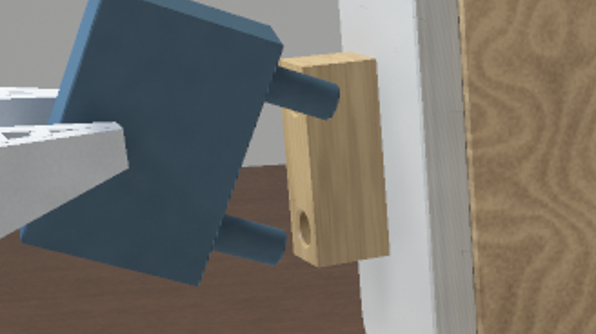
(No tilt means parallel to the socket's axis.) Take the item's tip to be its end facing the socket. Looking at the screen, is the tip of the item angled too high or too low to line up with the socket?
Too low
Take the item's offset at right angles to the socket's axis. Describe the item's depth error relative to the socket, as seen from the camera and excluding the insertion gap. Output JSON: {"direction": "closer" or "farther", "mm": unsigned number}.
{"direction": "closer", "mm": 68.4}
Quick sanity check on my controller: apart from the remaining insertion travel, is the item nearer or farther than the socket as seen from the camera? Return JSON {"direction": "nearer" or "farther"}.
{"direction": "nearer"}
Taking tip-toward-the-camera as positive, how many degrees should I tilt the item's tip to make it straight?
-3.4 degrees
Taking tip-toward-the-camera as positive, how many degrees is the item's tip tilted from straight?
3.4 degrees
